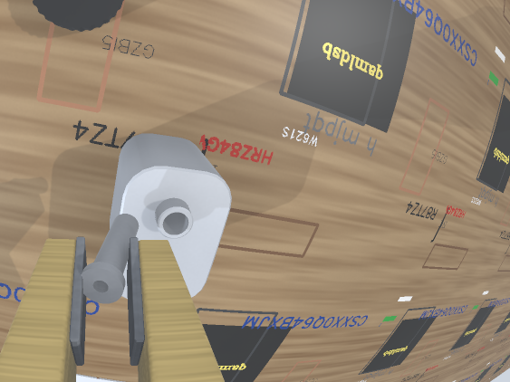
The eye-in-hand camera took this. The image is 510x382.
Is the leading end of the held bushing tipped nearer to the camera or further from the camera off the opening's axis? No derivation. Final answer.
Further

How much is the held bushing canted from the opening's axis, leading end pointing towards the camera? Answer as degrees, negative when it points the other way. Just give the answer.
-4

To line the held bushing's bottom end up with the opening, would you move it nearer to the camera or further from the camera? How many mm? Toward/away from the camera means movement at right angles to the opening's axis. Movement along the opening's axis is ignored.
Further, 3.3 mm

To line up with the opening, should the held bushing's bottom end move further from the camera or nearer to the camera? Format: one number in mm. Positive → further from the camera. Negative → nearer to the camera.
3.3

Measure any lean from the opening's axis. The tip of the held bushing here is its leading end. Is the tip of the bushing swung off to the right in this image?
Yes.

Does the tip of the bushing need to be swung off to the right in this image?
No.
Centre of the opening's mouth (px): (175, 223)
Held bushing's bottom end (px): (126, 225)
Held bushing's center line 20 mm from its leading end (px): (105, 274)
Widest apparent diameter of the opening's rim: 26 px
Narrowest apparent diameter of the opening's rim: 22 px
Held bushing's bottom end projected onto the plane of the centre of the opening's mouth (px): (125, 223)
